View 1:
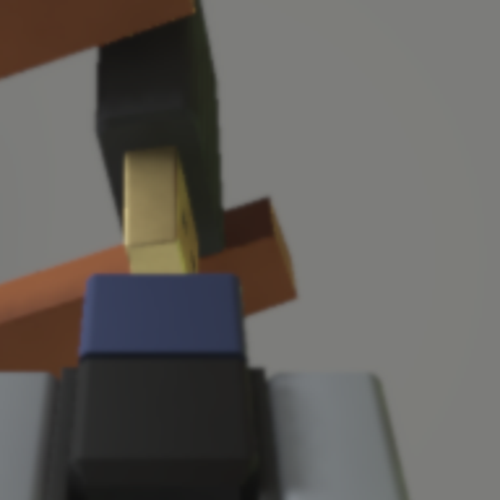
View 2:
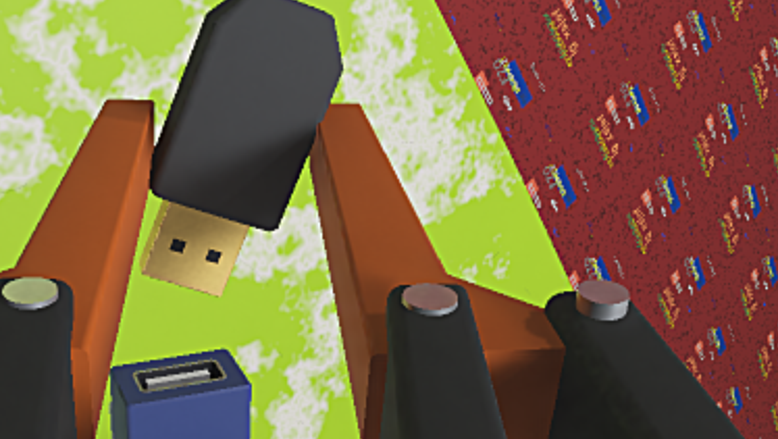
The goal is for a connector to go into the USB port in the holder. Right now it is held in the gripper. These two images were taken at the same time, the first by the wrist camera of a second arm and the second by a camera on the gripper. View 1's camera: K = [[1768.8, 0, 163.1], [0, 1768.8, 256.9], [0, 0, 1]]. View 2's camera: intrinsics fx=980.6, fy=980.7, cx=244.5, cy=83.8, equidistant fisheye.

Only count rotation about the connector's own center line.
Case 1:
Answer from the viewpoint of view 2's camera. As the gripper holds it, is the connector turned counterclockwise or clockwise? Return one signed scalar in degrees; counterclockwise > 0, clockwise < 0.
11.1
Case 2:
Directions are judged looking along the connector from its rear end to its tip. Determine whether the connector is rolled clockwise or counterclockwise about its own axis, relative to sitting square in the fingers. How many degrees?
11.1 degrees counterclockwise
